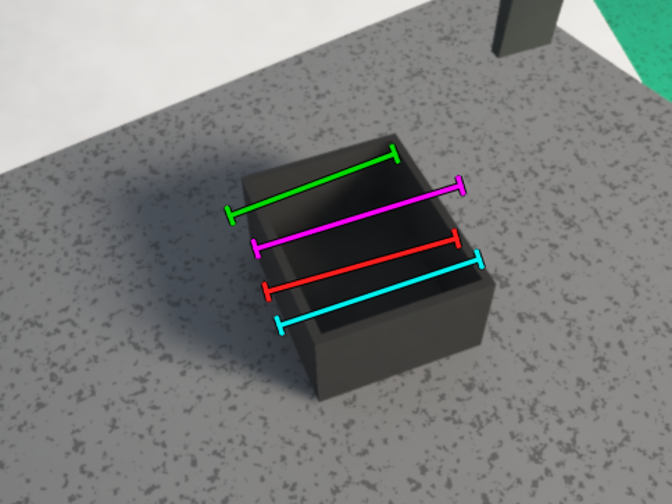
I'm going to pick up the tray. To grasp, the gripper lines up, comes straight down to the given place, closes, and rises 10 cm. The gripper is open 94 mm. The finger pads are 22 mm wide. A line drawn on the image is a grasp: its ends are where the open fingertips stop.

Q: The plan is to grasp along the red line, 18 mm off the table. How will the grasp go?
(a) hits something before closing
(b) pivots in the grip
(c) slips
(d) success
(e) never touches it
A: d
